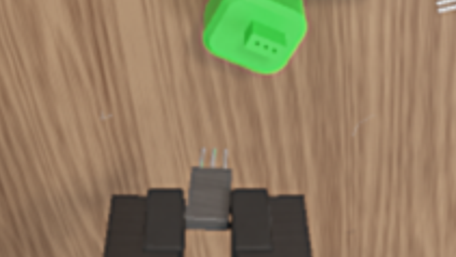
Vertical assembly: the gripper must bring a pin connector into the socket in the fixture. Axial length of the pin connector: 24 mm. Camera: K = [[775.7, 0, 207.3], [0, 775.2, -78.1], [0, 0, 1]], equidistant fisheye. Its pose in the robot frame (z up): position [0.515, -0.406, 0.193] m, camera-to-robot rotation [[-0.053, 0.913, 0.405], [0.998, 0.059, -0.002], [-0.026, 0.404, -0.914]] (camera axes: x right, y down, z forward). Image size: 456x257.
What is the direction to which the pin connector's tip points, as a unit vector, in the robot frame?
[0.02, 0.04, -1.00]

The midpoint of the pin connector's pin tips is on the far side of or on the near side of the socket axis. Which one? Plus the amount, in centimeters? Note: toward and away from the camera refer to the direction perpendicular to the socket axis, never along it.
Far side, 0.2 cm

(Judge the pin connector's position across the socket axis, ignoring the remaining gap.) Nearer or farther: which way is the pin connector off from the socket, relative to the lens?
Farther

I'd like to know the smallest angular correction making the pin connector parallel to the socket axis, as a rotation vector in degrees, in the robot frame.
[-2, 1, 0]

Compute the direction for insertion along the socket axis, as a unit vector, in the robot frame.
[0.00, 0.00, -1.00]

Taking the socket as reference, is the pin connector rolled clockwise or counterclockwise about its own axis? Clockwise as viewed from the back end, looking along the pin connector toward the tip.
Counterclockwise

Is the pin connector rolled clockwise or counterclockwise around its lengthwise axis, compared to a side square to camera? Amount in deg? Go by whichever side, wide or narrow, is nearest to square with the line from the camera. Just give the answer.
Counterclockwise, 3.9°

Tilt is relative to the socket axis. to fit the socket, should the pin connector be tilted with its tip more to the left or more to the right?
left

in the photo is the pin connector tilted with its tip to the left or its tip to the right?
right

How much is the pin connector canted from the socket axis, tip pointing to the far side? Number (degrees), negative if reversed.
1.2
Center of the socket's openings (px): [265, 47]
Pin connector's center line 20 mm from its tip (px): [208, 211]
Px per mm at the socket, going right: 3.8
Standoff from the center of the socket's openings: 3.8 cm
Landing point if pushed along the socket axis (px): [216, 55]
